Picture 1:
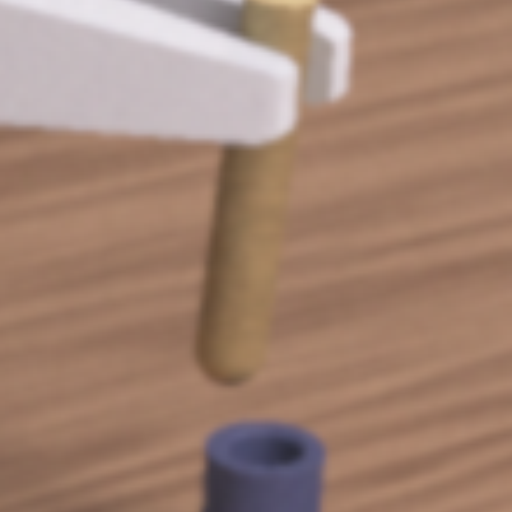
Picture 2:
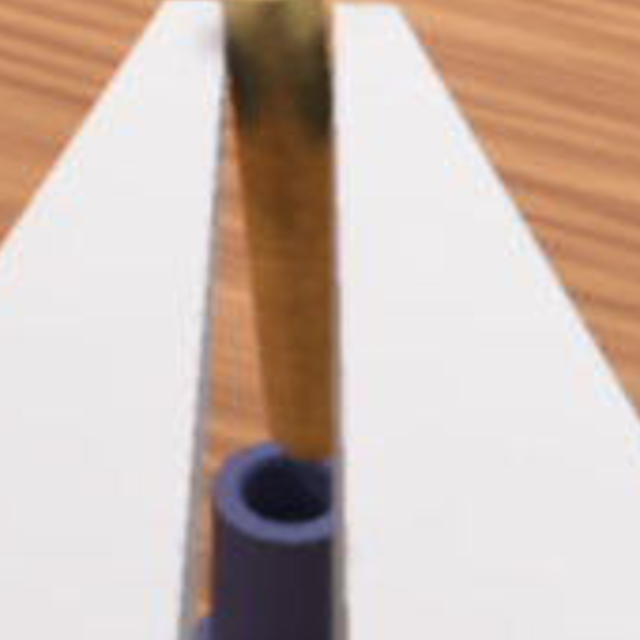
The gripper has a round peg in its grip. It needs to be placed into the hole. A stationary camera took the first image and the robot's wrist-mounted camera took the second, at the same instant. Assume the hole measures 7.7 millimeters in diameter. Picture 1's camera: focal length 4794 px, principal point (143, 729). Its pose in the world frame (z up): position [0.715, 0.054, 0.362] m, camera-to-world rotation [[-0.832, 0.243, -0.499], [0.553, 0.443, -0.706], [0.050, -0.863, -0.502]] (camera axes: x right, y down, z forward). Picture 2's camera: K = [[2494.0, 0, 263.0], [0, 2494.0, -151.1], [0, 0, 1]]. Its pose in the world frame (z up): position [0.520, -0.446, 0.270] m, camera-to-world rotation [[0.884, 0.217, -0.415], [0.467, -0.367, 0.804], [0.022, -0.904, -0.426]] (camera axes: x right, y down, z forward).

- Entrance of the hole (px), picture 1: (265, 447)
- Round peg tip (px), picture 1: (225, 383)
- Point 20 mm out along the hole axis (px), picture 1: (277, 271)
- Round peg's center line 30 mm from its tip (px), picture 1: (265, 105)
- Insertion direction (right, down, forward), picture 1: [-0.05, 0.86, 0.50]
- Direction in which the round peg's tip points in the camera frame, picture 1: [-0.12, 0.90, 0.42]
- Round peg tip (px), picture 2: (316, 451)
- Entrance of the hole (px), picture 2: (289, 488)
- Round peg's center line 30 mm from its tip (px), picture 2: (283, 115)
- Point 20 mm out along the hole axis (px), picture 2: (295, 281)
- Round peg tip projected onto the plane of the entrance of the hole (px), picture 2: (314, 523)
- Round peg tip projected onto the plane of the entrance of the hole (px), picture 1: (221, 444)
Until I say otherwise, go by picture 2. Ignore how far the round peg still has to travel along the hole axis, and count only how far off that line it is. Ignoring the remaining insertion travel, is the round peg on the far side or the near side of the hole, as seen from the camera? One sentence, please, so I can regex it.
It is on the near side.
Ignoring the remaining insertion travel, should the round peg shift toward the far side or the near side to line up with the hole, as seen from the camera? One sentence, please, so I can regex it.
It should shift toward the far side.
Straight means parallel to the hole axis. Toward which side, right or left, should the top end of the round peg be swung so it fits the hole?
right
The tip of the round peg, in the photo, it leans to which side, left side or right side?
right
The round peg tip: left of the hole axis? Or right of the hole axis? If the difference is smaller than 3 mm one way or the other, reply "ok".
ok
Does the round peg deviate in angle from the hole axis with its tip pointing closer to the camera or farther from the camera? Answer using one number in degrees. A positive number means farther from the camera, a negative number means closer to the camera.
-1
